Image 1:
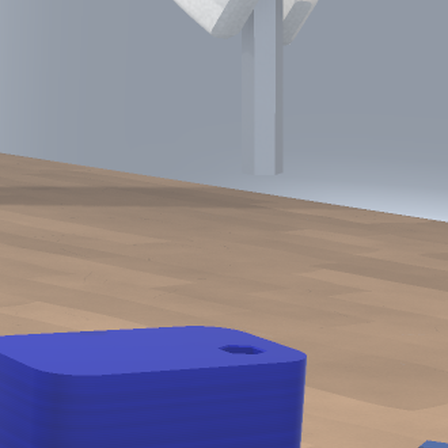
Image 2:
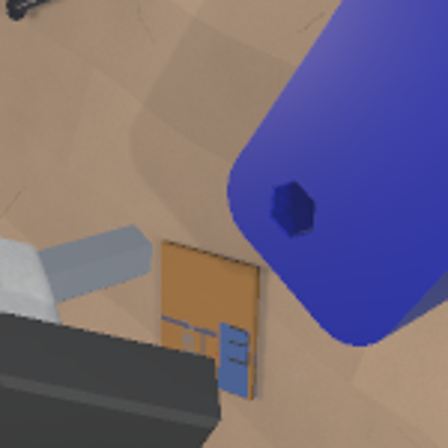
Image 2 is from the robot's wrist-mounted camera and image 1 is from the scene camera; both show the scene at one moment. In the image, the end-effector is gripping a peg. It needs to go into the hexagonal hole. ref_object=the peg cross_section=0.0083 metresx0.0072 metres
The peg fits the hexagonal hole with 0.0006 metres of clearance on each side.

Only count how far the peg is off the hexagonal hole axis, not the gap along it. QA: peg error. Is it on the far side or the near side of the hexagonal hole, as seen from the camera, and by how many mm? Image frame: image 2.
Far side, 1.5 mm

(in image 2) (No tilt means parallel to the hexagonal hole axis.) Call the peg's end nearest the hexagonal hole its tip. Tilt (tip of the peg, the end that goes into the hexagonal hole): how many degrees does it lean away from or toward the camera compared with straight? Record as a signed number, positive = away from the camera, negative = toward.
4°

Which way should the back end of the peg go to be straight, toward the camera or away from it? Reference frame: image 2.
Away from the camera, by 4°.

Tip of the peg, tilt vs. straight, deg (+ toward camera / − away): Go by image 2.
-4°

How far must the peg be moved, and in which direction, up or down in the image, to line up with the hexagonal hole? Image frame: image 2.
2.4 mm down
